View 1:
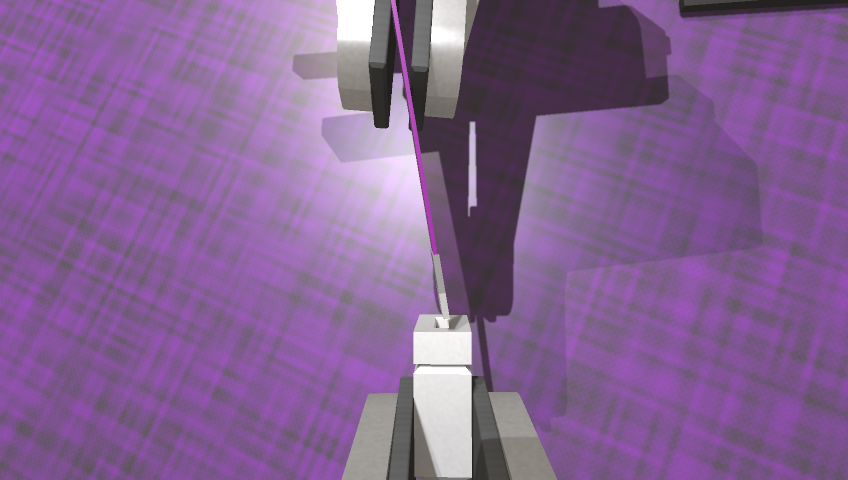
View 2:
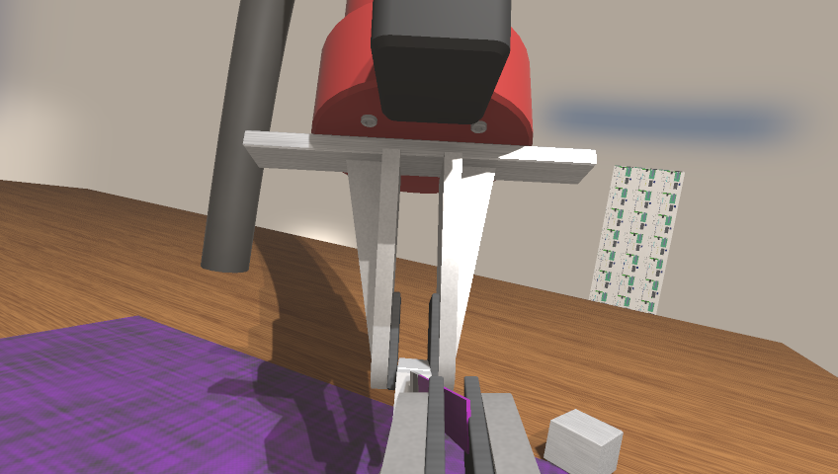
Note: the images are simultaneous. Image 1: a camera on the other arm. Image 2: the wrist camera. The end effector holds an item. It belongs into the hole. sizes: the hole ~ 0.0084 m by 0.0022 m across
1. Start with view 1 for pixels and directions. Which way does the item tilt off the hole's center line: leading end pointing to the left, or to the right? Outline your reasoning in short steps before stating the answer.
Leading end at (444, 312)
30 mm back along its center line: (412, 123)
If it were straight, that would be at (443, 124)
The difference has a component of 30.4 px to the left
At about 6.41 px/mm, that's 30.4 / 6.41 = 4.7 mm
Its back end leans asin(4.7 / 30) = 9° that way, so its leading end points to the right
Answer: right

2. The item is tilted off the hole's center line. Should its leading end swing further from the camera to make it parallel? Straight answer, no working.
no

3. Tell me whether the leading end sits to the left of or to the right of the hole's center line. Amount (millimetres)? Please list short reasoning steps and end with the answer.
Leading end at (444, 312), hole at (442, 322)
Gap along the axis ≈ 2.6 mm
Pushed straight in, it lands at (444, 328)
Its miss has a component of 1.9 px to the right
Scale that way ≈ 6.02 px/mm
Offset = 1.9 / 6.02 = 0.3 mm
Answer: 0.3 mm right

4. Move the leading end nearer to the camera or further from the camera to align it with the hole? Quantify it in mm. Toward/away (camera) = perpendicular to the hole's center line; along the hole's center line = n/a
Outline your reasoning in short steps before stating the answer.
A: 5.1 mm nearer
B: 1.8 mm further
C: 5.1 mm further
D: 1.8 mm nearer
View 1: leading end at (444, 312), hole at (442, 322)
View 2: leading end at (412, 385), hole at (411, 404)
Let g be the gap along the axis, d the offset away from view 1's camera, and s the offset to the right in view 1
s ≈ 0.3 mm
In view 1 it looks 1.6 mm out along the axis: 0.98 g + 0.19 d = 1.6
In view 2 it looks -4.2 mm out along the axis: 0.26 g + 0.96 d - 0.08 s = -4.2
Solving: g = 2.6 mm, d = -5.1 mm
Answer: C
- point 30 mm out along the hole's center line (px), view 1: (442, 147)
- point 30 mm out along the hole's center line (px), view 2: (412, 448)
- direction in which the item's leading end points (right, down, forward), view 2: [-0.19, 0.21, 0.96]
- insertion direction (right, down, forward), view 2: [-0.03, 0.11, 0.99]
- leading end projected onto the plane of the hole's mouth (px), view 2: (412, 383)
